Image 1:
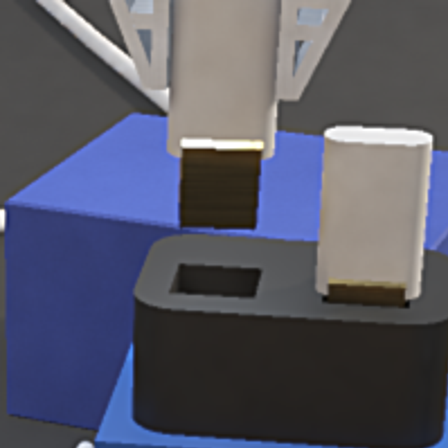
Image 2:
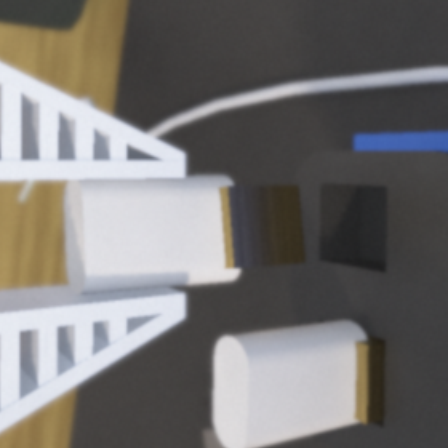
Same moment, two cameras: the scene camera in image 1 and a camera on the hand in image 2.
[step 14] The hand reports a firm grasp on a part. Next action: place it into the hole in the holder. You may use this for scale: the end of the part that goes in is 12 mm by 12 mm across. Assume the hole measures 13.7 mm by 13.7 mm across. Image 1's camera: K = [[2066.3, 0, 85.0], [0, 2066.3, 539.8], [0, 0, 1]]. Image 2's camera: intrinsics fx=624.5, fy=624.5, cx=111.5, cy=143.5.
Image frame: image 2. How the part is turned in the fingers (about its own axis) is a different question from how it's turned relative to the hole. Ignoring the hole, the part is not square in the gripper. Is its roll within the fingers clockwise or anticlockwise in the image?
Anticlockwise

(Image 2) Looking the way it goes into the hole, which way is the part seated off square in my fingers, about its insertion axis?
Counterclockwise

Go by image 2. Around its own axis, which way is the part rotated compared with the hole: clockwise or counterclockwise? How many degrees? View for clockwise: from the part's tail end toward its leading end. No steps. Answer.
Counterclockwise, 7.7 deg

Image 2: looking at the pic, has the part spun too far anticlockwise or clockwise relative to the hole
anticlockwise

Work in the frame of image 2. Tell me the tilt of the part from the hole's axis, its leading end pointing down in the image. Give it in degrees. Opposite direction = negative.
-1.0

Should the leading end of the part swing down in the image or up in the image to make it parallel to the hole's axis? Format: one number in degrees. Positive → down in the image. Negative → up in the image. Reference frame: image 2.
1.0

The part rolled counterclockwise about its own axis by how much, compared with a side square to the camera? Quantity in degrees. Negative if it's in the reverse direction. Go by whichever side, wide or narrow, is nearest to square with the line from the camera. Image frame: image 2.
0.1

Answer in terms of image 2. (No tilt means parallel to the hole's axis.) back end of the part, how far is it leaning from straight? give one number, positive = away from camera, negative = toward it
+5.0°

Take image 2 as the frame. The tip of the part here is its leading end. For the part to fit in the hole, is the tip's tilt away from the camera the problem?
No

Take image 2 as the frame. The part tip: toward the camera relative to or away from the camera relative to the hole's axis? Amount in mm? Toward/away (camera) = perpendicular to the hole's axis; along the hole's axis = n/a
Away, 4 mm

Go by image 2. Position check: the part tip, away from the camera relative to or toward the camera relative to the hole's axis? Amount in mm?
Away, 4 mm
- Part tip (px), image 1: (216, 214)
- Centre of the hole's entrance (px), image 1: (216, 280)
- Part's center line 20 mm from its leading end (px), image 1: (223, 91)
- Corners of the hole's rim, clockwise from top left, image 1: (179, 263), (262, 268), (255, 298), (168, 293)
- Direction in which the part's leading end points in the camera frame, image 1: [-0.02, 0.84, 0.54]
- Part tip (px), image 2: (278, 224)
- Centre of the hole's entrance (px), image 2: (351, 225)
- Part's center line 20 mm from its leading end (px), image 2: (171, 230)
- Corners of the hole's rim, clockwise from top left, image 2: (320, 182), (387, 186), (386, 273), (319, 260)
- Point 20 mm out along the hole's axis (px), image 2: (260, 228)
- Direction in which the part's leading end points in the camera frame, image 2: [0.91, 0.01, 0.40]
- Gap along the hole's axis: 13 mm
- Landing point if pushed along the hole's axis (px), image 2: (332, 223)
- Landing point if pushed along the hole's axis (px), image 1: (213, 289)

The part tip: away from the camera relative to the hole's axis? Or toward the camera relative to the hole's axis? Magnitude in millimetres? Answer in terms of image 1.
Toward, 4 mm

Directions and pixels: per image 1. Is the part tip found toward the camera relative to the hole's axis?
Yes
